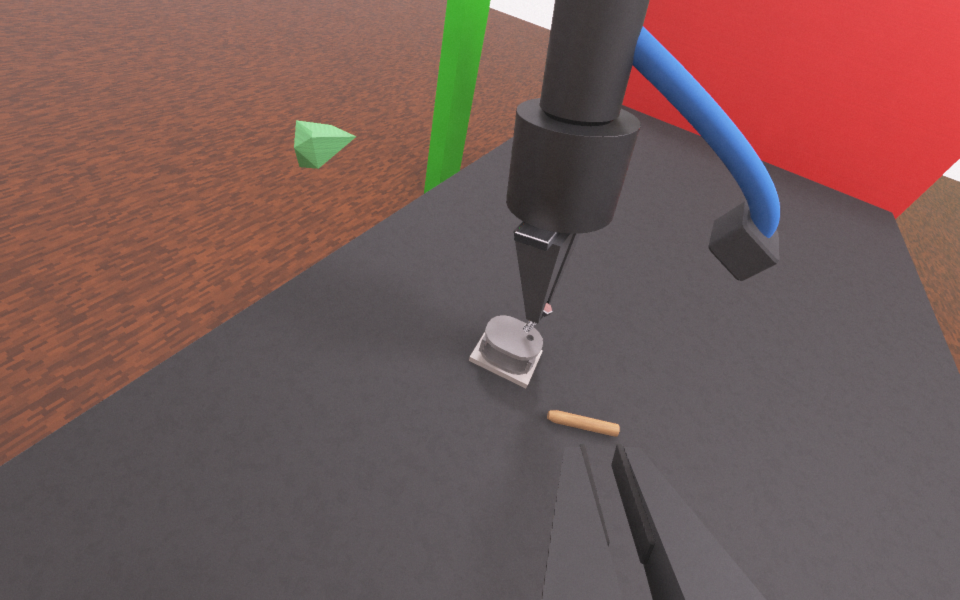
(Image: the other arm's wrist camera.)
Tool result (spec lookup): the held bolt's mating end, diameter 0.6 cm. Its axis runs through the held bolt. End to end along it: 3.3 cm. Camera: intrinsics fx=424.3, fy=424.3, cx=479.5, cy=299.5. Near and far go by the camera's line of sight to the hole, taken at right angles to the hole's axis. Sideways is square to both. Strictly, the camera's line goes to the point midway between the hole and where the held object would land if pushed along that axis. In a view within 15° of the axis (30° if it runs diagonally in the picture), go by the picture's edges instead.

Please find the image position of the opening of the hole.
(530, 337)
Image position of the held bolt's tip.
(526, 329)
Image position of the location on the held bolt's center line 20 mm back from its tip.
(538, 316)
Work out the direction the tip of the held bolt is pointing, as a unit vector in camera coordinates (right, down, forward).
[-0.39, 0.55, 0.74]
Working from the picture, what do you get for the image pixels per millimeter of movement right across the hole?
1.3
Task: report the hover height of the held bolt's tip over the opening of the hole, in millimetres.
5.8
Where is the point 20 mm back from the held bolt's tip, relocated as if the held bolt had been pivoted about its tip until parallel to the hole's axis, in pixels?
(533, 312)
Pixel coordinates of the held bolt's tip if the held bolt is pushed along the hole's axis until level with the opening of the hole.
(524, 334)
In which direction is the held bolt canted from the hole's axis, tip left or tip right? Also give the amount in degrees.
13.5° left
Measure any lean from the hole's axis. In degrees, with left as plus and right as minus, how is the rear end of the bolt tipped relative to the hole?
-13.5°
